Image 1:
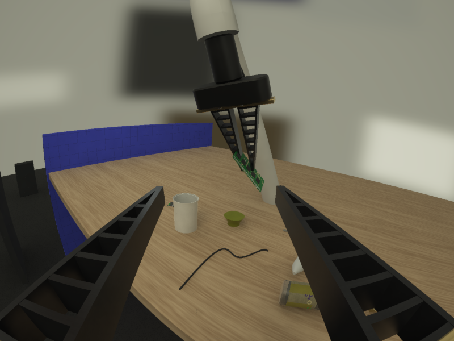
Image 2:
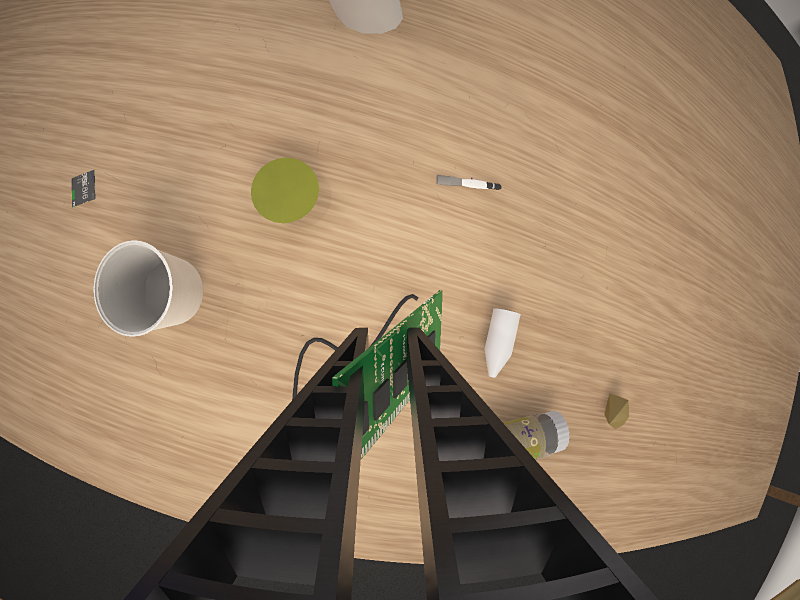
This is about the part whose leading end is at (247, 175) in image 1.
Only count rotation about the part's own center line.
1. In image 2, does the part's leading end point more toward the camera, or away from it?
away

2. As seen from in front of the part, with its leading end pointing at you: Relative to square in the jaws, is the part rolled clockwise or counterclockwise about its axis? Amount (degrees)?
counterclockwise, 26 degrees

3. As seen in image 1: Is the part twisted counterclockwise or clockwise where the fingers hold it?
counterclockwise

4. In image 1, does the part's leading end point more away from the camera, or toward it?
toward
